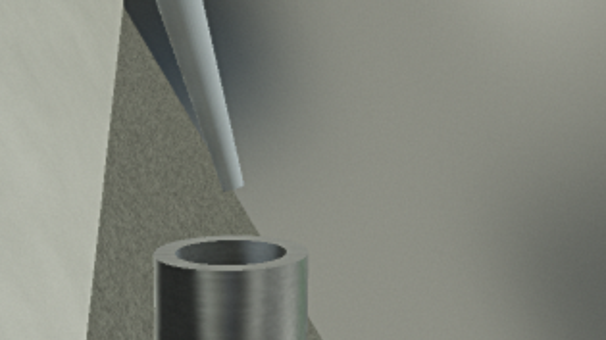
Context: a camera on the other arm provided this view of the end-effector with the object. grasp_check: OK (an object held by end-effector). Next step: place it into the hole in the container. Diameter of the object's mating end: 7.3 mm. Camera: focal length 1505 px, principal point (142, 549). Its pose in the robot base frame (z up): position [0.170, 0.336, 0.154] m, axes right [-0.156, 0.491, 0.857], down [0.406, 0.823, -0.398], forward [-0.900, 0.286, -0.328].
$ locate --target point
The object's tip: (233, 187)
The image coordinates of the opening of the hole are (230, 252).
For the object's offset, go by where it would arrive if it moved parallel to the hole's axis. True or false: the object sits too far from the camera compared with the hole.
False

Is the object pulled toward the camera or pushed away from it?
pulled

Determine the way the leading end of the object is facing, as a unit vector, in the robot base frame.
[-0.01, 0.98, -0.21]

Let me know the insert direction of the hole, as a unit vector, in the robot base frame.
[0.00, 0.88, -0.47]

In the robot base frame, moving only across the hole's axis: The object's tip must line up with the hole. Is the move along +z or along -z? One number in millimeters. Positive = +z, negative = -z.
-0.3

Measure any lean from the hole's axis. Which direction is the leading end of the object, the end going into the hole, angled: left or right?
right

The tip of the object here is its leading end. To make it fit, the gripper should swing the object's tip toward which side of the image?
Left

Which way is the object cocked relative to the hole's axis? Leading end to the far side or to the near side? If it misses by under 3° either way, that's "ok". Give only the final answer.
ok

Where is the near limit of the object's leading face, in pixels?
(233, 189)

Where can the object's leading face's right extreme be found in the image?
(243, 184)

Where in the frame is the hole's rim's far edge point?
(230, 240)

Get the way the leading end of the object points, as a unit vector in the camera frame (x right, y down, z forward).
[0.30, 0.89, 0.35]

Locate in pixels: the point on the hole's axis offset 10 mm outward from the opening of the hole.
(230, 102)

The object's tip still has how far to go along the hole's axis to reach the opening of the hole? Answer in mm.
4.6 mm

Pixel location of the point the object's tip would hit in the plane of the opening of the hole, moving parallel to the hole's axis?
(233, 256)

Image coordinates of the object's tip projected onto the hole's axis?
(230, 184)
